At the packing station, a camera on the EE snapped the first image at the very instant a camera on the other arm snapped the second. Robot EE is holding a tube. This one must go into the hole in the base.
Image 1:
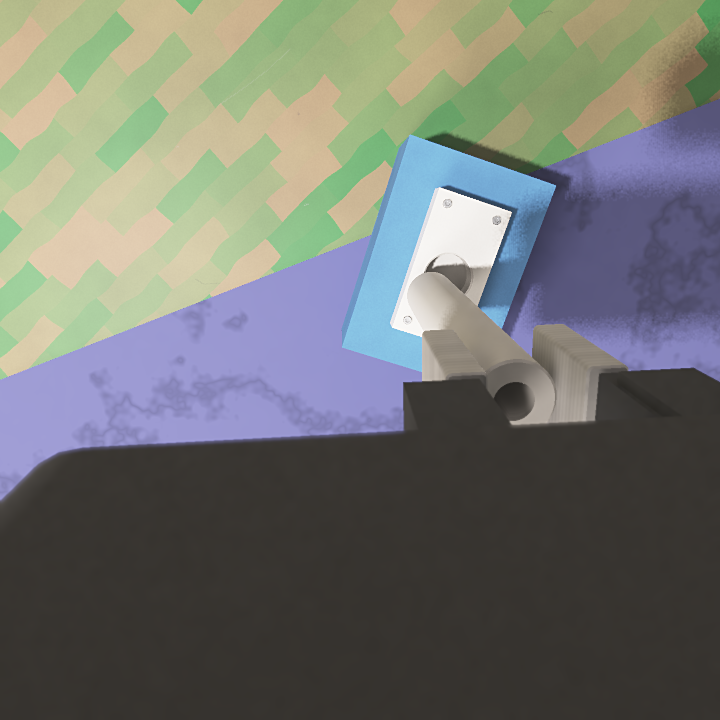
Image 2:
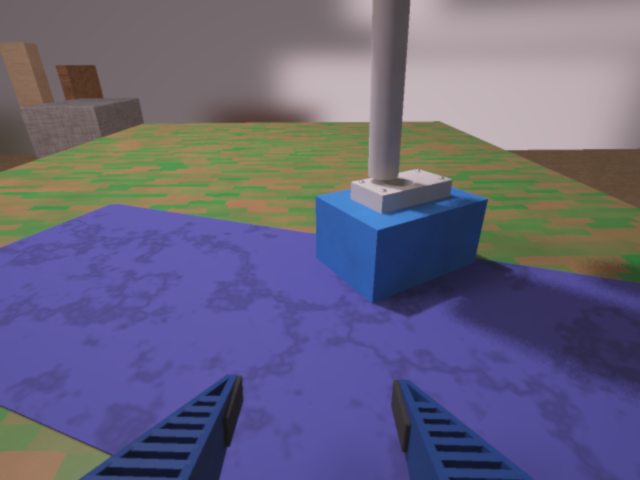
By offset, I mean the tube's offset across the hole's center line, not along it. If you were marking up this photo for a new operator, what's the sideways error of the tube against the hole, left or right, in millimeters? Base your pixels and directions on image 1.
Left, 9 mm

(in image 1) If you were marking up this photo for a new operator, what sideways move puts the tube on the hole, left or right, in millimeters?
Right, 9 mm
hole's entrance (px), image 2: [398, 181]
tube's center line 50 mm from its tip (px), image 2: [386, 99]

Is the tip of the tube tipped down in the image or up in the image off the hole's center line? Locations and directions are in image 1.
up

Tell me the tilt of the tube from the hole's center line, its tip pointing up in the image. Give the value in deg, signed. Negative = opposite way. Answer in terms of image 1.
4
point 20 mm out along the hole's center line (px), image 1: [456, 282]
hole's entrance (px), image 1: [448, 277]
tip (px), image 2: [383, 174]
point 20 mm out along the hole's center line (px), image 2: [401, 153]
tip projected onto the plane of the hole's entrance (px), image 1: [428, 293]
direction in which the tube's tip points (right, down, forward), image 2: [0.04, 0.87, 0.49]
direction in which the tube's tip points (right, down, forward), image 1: [-0.04, -0.31, 0.95]
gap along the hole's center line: 5 mm
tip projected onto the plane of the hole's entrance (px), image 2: [382, 181]
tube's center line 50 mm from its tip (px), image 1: [451, 321]
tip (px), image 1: [430, 295]

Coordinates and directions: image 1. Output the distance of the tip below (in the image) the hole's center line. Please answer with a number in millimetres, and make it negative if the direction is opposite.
7

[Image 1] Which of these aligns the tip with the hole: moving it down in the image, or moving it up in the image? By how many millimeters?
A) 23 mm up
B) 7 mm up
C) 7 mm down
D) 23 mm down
B

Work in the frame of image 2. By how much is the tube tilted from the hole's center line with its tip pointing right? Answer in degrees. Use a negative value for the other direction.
1

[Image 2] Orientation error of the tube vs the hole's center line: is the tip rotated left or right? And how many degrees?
right, 1°
